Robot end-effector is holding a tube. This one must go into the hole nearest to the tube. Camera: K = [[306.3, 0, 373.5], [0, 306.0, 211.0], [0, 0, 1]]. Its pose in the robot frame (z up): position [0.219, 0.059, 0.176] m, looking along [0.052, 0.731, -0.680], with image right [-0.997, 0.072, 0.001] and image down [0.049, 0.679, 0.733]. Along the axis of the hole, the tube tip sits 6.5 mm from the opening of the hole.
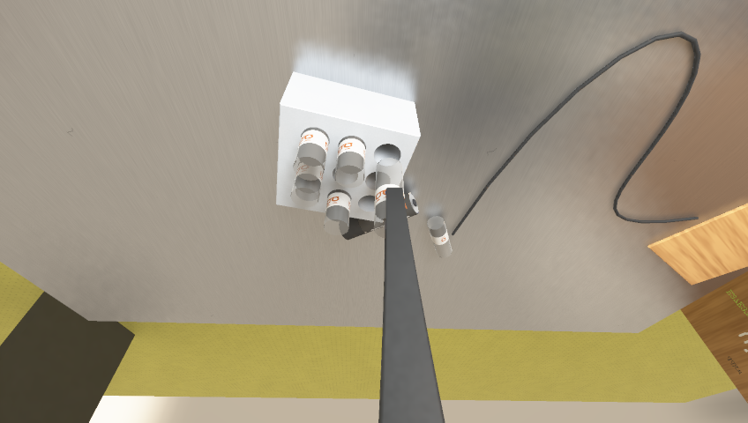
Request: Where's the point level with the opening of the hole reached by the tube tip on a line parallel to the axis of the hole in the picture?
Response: [388, 160]

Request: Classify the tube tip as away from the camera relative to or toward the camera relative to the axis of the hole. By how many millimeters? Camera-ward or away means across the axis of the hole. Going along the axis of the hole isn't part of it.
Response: away, 4 mm

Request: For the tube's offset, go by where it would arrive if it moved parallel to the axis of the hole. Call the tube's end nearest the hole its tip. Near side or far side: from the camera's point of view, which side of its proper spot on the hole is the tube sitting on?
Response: Far side

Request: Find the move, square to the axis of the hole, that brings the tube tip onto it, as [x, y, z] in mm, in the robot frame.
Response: [0.7, -3.6, 0.0]

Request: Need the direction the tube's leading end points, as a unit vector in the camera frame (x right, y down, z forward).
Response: [0.03, -0.72, 0.69]

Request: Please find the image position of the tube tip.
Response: [389, 167]

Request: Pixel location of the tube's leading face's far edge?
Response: [389, 176]

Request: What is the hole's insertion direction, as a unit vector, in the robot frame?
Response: [0.00, 0.00, -1.00]

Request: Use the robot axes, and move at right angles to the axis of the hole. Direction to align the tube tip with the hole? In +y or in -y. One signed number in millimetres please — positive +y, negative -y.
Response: -4

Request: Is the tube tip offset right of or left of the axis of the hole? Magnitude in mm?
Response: right, 1 mm

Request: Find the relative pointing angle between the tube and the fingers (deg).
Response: 2 degrees

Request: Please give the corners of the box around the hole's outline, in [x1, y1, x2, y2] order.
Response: [373, 143, 400, 165]

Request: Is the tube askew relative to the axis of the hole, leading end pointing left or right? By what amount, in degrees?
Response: right, 2 degrees

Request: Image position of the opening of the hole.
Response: [387, 155]

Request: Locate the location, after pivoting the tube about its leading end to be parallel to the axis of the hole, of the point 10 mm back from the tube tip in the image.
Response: [389, 179]

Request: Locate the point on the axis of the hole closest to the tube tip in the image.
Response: [387, 162]
